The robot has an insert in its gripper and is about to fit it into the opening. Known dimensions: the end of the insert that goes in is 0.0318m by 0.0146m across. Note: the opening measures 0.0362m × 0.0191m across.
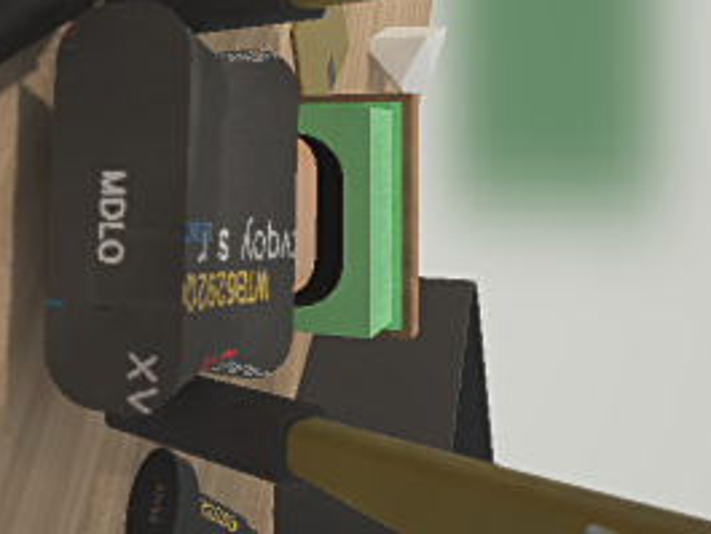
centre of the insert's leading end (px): (281, 214)
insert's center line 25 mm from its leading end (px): (231, 211)
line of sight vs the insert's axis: 20°
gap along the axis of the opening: 23 mm
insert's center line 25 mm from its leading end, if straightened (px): (240, 222)
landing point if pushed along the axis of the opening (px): (311, 208)

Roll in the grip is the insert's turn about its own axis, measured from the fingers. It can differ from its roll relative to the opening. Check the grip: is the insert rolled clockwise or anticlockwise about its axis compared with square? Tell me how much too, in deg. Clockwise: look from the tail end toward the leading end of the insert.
0°

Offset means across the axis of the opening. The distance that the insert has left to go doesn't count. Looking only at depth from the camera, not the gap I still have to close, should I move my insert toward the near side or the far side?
Toward the far side.

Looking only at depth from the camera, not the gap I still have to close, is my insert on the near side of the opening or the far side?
It's on the near side.

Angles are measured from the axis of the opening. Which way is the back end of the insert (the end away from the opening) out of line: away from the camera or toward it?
Away from the camera

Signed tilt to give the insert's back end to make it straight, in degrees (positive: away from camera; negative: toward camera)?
-3°

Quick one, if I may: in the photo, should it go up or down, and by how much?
Down, 2 mm

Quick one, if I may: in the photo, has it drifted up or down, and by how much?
Up, 2 mm
